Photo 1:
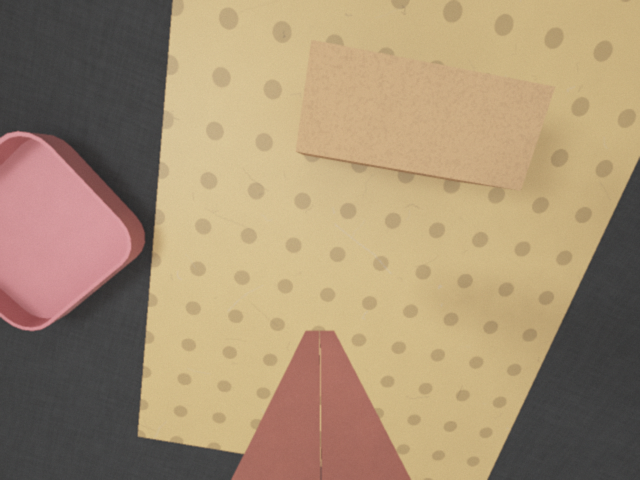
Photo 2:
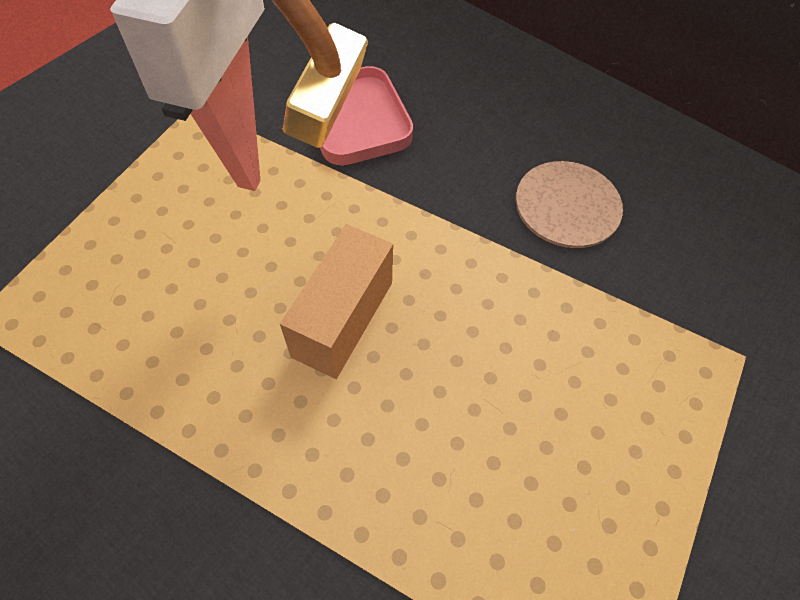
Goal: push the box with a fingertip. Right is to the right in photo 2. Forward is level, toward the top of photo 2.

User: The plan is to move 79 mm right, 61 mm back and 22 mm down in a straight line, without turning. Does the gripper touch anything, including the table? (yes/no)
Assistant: no
